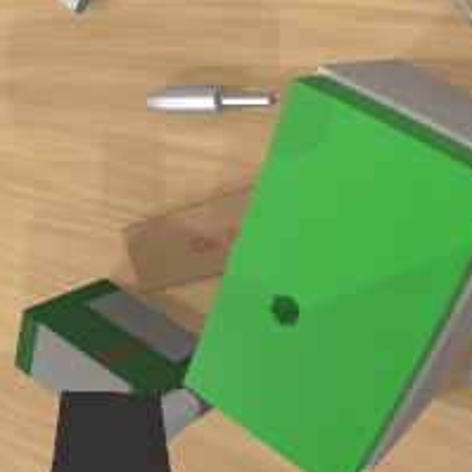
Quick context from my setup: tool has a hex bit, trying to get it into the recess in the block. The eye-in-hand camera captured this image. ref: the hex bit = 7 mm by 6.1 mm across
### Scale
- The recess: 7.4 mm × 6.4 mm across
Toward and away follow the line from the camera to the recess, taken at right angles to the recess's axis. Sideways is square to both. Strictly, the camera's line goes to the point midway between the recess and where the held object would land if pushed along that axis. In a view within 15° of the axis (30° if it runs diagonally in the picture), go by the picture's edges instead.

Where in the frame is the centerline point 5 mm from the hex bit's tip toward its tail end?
(170,415)
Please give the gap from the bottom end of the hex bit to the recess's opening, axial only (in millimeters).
42.1 mm
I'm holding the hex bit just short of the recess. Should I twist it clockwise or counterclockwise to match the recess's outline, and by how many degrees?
Clockwise, 15 degrees.
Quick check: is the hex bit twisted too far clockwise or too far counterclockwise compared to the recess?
counterclockwise
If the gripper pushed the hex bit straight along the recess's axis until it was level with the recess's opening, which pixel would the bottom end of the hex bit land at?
(297,330)
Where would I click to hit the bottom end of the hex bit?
(185,403)
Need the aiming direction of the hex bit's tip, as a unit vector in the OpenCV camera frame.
[0.62, -0.25, 0.74]
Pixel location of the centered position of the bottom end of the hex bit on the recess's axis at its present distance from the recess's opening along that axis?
(170,379)
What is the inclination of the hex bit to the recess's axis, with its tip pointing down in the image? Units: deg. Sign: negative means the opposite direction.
-3
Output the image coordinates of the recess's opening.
(285,310)
